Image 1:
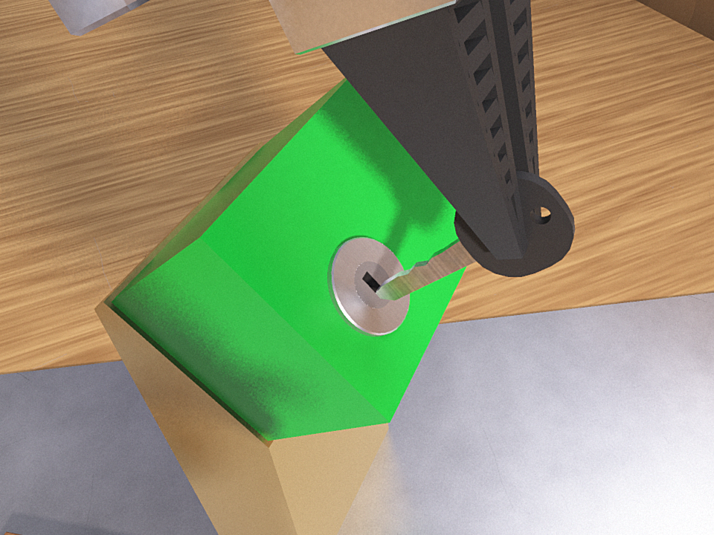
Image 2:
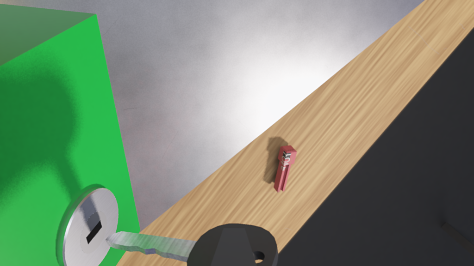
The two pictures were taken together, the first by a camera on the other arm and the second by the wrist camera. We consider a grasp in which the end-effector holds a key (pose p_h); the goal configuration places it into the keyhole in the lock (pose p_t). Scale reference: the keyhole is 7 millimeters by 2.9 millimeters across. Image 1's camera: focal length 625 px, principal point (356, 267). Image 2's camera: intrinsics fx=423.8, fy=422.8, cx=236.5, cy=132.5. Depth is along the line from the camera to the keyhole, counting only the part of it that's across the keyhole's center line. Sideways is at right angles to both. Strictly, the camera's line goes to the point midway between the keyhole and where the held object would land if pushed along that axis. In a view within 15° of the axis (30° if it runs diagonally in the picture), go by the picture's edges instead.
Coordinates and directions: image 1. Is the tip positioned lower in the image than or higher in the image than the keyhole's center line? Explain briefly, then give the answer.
Tip at (379, 293), keyhole at (373, 284)
Gap along the axis ≈ 3.3 mm
Pushed straight in, it lands at (370, 296)
Its miss has a component of 10.0 px toward the bottom of the picture
Scale that way ≈ 4.02 px/mm
Offset = 10.0 / 4.02 = 2.5 mm
Answer: lower

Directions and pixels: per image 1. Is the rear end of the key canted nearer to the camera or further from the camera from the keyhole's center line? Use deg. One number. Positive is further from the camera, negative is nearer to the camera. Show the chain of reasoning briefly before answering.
If it were straight, the key would be seen about 44° from end-on
It's seen about 52° from end-on
Its rear end leans 52 - 44 = 8° further from the camera, so its tip points nearer to the camera
Answer: 8

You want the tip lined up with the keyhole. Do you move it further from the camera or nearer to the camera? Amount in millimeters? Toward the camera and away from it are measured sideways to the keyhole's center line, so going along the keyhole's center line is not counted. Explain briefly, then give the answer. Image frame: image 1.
Image 1: tip at (379, 293), keyhole at (373, 284)
Image 2: tip at (108, 240), keyhole at (94, 232)
Let g be the gap along the axis, d the offset away from image 1's camera, and s the offset downward in image 1
s ≈ 2.5 mm
In image 1 it looks 0.5 mm out along the axis: 0.69 g + 0.72 d - 0.01 s = 0.5
In image 2 it looks 4.5 mm out along the axis: 0.86 g - 0.22 d + 0.46 s = 4.5
Solving: g = 3.3 mm, d = -2.4 mm
Answer: further, 2.4 mm

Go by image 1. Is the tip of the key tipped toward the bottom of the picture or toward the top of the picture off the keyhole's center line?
down
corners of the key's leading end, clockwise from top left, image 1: (378, 287), (383, 293), (380, 298), (375, 293)
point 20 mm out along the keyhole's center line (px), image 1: (429, 261)
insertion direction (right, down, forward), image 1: [-0.62, 0.28, 0.73]
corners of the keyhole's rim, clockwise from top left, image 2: (100, 220), (102, 227), (87, 244), (85, 237)
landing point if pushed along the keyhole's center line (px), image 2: (98, 237)

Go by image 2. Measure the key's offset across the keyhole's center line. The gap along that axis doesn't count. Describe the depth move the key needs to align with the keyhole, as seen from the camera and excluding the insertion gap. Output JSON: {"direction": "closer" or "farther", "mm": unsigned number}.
{"direction": "closer", "mm": 3.3}

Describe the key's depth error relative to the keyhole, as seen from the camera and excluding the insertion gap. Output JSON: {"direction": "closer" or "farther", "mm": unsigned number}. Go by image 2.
{"direction": "farther", "mm": 3.3}
